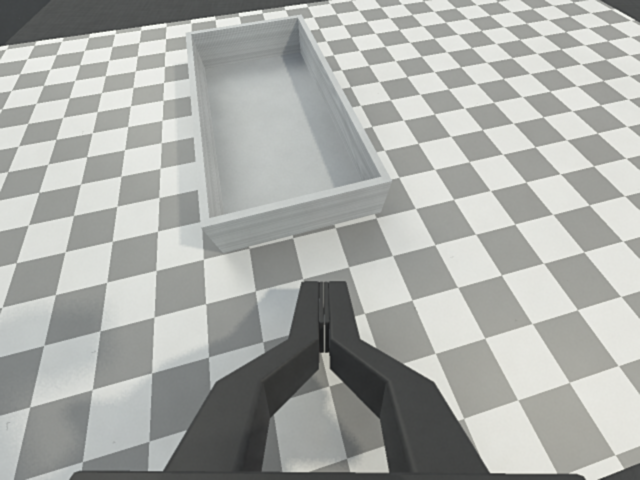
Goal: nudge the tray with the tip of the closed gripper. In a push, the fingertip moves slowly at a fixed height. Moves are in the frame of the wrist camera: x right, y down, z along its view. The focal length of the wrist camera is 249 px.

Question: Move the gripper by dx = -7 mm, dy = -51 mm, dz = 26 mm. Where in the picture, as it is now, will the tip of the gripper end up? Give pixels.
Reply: (310, 190)

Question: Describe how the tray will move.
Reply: It slides along with almost no turn.

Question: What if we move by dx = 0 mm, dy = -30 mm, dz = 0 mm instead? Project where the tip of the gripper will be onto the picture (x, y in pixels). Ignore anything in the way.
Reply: (323, 226)

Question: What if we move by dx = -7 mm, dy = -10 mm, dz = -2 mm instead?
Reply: (308, 274)

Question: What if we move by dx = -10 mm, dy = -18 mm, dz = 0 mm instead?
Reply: (301, 255)
